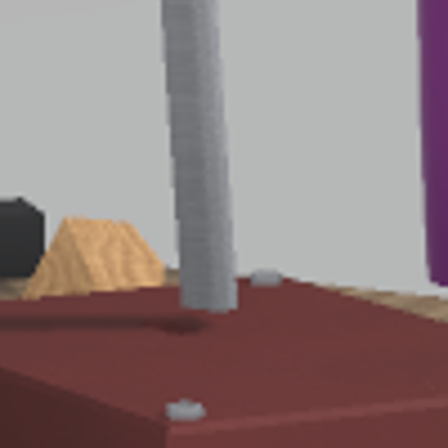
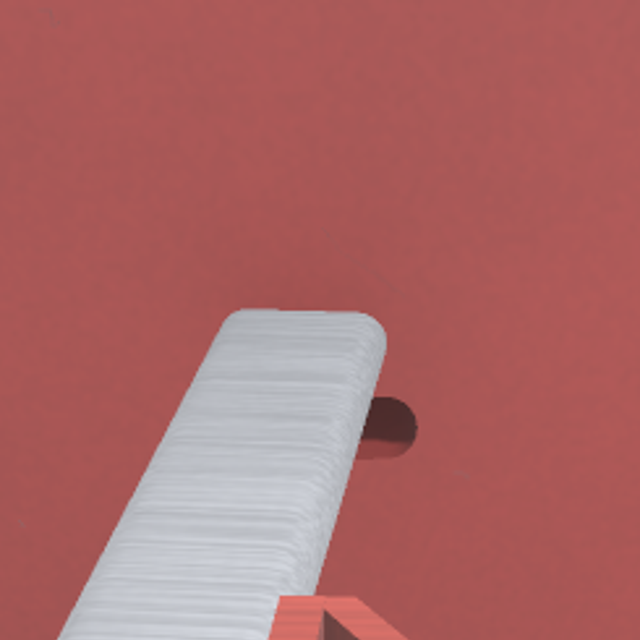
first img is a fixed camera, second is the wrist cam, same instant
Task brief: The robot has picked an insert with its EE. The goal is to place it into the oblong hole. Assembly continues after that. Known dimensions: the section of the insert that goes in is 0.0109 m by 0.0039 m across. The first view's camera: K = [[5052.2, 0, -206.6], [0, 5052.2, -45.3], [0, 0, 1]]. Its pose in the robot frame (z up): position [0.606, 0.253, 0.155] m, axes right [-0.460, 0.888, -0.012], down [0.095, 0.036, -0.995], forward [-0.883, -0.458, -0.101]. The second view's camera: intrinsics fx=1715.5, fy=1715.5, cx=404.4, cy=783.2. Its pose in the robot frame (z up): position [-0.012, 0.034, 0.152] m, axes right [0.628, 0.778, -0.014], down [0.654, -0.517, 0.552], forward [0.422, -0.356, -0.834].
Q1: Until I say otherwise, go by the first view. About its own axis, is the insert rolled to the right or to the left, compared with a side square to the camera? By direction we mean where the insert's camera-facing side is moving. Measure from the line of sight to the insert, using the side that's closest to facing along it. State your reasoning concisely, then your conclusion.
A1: Across its tip, its midline runs from x=196, y=308 to x=223, y=305
Square to the camera, that would run from x=194, y=308 to x=224, y=306
So it's rolled about 28° to the right
Answer: right

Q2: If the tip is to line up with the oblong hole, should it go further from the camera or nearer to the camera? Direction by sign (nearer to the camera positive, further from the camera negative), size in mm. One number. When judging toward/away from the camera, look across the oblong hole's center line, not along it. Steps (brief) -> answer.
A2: The first view: tip at x=209, y=307, oblong hole at x=169, y=327
The second view: tip at x=303, y=340, oblong hole at x=332, y=428
Let g be the gap along the axis, d the offset away from the first view's camera, and s the offset to the right in the first view
s ≈ 5.2 mm
In the first view it looks 2.6 mm out along the axis: 0.98 g + 0.17 d = 2.6
In the second view it looks -2.6 mm across the axis (right is positive): -0.94 d + 0.34 s = -2.6
Solving: g = 1.8 mm, d = 4.6 mm
Answer: 4.6

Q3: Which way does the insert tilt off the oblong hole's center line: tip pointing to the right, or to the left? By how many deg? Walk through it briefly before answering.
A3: Tip at x=209, y=307
30 mm back along its center line: x=193, y=74
If it were straight, that would be at x=209, y=75
The difference has a component of 15.5 px to the left
At about 7.83 px/mm, that's 15.5 / 7.83 = 2.0 mm
Its tail end leans asin(2.0 / 30) = 4° that way, so its tip points to the right
Answer: 4° right

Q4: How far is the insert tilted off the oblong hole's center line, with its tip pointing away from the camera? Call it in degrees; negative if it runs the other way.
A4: -4
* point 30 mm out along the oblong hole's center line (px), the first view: x=168, y=94
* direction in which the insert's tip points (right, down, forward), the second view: [0.10, -0.57, 0.81]
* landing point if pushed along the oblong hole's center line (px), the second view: x=305, y=330
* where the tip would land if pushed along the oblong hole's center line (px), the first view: x=209, y=321
